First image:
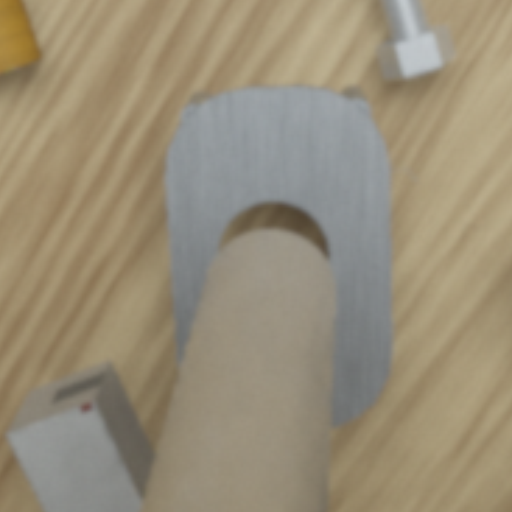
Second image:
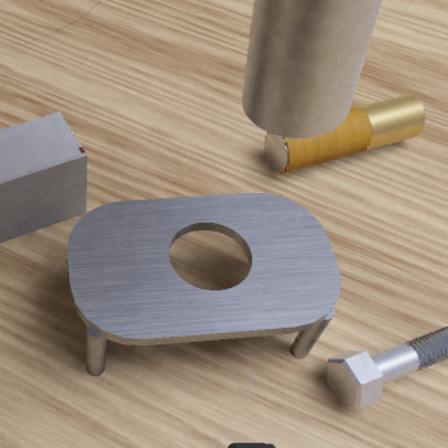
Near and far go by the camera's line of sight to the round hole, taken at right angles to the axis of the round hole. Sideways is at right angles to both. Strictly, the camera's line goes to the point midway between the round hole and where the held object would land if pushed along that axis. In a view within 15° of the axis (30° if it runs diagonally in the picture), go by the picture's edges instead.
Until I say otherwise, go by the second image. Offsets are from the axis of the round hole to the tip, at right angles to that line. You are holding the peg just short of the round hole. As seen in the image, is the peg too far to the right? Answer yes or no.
Yes
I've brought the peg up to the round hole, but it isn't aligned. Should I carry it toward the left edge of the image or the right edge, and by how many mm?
The left edge, 6.6 mm
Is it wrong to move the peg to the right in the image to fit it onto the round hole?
Yes
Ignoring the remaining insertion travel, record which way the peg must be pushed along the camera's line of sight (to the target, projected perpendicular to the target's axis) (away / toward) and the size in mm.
Toward, 2.7 mm
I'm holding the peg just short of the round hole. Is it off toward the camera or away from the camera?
It's off away from the camera.
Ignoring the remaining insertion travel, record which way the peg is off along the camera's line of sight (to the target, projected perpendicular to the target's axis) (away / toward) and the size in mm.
Away, 2.7 mm
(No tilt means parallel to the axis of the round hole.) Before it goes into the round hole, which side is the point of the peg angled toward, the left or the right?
It's angled toward the right.
